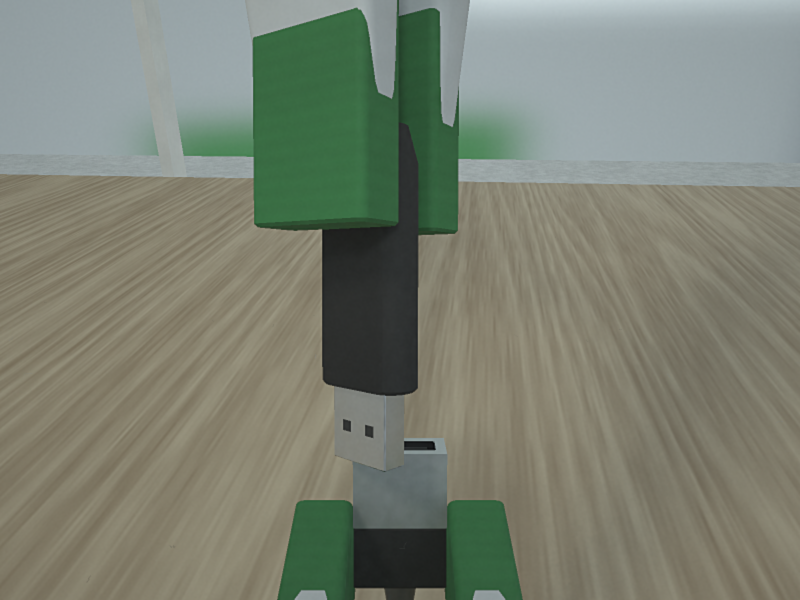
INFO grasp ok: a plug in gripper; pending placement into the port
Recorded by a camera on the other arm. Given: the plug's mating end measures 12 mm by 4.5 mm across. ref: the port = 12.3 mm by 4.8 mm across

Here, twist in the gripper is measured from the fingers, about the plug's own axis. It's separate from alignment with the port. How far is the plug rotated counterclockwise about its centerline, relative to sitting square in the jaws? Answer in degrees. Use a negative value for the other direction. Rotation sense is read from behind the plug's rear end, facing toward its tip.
-12
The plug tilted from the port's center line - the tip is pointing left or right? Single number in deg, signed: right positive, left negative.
0
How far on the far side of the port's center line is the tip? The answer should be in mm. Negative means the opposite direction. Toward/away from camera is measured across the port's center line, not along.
-8.2
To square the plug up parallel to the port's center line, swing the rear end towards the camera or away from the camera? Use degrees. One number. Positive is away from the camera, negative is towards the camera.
-3
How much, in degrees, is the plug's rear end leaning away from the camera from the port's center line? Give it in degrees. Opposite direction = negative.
3
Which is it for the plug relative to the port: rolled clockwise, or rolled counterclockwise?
Clockwise
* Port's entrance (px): (399, 445)
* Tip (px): (368, 460)
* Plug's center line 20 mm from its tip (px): (368, 337)
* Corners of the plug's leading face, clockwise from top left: (333, 456), (353, 450), (405, 465), (384, 472)
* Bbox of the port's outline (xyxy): [363, 441, 436, 450]
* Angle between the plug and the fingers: 0 degrees
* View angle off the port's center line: 71 degrees
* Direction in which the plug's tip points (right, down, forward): [0.00, 1.00, 0.04]
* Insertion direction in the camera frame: [0.00, 1.00, 0.10]
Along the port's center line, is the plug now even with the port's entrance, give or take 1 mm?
Yes
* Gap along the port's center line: 0.4 mm
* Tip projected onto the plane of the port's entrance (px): (368, 463)
